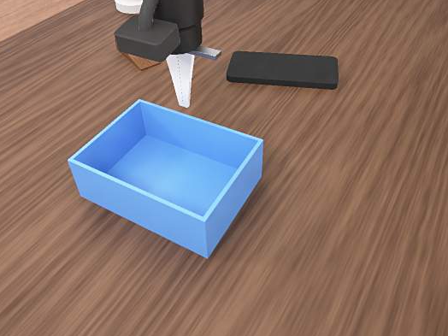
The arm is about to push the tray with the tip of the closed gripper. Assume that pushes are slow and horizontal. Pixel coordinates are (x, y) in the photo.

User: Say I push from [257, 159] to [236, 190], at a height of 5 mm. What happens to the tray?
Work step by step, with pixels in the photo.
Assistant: In the photo, it goes mostly down.
The center of mass is at [169, 174]. Projected to the push's height, it's at [171, 183].
The push's line passes right of the center of mass.
Pushing down, right of the center of mass, turns it clockwise.
Answer: It slides, and turns clockwise by about 15° (seen from above).
